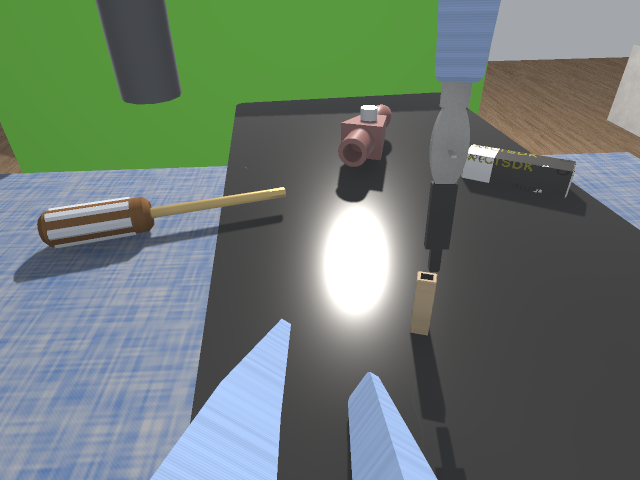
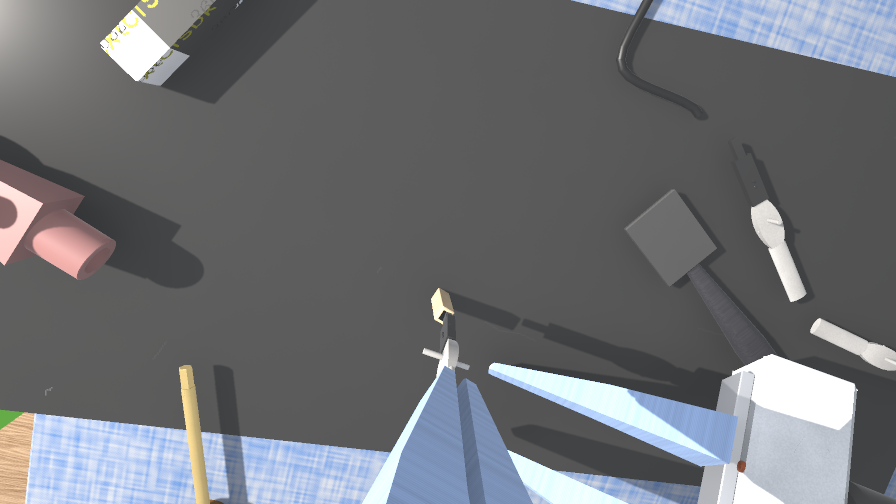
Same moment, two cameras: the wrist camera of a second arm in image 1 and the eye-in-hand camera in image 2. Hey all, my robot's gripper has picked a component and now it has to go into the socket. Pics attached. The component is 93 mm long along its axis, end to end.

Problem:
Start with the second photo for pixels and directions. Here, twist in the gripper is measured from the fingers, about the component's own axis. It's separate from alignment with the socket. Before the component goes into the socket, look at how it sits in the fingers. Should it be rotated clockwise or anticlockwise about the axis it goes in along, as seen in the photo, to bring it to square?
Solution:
It should be rotated clockwise.
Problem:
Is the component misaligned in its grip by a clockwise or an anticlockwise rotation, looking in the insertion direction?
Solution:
Anticlockwise
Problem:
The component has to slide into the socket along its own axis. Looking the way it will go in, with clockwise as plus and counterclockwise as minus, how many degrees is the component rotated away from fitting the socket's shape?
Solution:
-12.9°
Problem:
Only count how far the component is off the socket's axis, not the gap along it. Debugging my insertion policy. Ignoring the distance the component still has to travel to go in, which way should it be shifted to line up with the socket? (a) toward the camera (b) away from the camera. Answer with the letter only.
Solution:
b
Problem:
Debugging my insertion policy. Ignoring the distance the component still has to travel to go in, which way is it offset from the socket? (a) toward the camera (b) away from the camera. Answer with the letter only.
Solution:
a
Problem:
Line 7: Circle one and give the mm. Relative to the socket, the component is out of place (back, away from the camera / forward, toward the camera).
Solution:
Forward, toward the camera, 1.2 mm
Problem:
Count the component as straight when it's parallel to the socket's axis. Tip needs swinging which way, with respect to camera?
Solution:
Toward the camera.
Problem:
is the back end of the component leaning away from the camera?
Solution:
no
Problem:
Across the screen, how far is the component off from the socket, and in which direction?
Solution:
1.5 mm to the right
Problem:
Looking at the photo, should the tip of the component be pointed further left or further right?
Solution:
It should be pointed further left.
